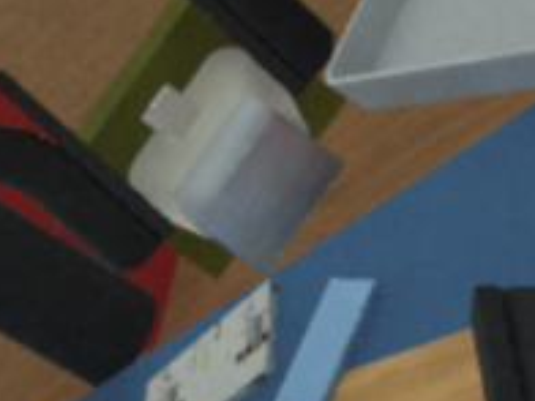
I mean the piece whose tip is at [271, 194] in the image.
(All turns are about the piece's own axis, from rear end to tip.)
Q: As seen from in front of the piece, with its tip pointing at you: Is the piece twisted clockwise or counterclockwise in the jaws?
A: counterclockwise
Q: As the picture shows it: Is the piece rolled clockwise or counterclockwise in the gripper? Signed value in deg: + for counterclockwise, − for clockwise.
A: 7
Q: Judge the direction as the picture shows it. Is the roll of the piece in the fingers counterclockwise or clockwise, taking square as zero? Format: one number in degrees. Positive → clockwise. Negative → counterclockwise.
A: -7
